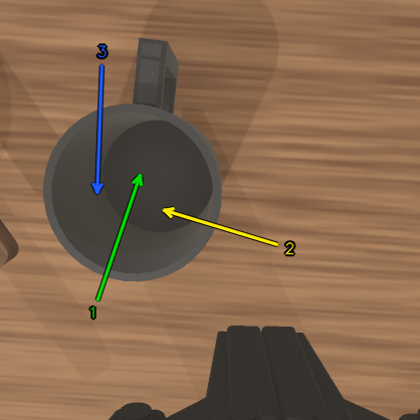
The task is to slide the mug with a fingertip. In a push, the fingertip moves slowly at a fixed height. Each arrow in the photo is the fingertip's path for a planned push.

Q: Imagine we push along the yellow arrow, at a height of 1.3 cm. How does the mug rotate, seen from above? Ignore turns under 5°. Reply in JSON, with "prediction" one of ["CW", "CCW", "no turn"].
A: {"prediction": "CW"}
